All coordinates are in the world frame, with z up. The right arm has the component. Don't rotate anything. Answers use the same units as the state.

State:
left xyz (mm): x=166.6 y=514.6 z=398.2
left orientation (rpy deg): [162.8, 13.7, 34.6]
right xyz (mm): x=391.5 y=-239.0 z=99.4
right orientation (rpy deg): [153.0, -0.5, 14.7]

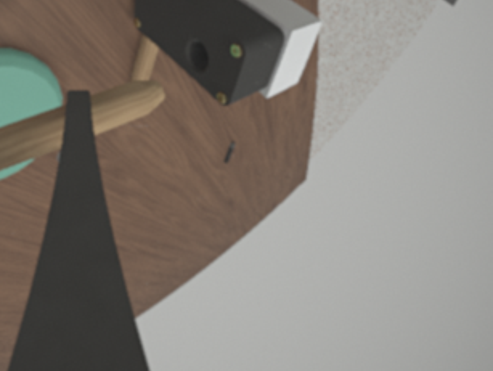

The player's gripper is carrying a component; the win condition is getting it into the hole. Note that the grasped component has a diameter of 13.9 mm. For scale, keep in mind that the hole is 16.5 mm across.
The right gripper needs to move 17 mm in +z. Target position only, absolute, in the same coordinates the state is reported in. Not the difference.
x=391.5 y=-239.0 z=116.4
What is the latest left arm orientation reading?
[162.8, 13.7, 34.6]
